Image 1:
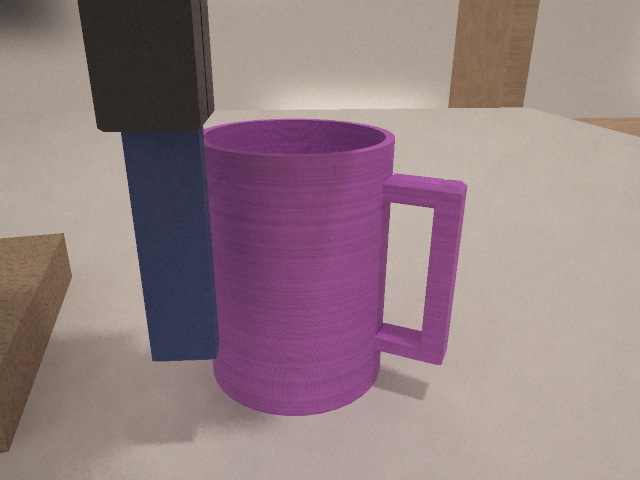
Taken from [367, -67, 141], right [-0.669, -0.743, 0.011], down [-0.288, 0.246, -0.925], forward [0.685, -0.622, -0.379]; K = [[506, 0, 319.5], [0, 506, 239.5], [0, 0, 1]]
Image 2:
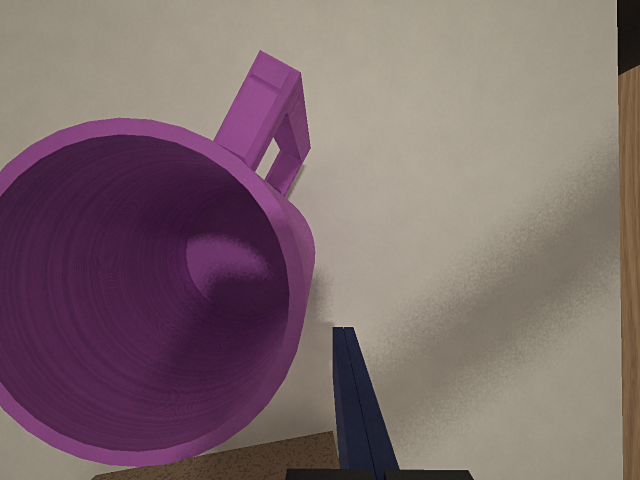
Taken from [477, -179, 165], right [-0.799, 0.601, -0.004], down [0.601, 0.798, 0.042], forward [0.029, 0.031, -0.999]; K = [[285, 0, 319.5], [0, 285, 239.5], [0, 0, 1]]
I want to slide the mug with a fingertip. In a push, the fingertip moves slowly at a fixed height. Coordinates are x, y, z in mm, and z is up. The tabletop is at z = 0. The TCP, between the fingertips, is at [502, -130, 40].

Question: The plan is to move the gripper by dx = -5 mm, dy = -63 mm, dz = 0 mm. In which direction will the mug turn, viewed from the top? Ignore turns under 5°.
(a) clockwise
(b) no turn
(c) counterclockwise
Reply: c

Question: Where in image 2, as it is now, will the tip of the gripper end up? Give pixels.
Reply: [265, 230]

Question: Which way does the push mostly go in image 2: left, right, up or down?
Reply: up

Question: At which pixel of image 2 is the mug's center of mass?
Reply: [229, 250]

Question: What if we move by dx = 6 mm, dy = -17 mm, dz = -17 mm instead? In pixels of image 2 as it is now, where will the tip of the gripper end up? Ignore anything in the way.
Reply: [310, 316]

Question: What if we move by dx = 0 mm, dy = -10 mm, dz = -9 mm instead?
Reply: [328, 324]

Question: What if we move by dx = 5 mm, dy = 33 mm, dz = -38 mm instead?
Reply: [364, 370]
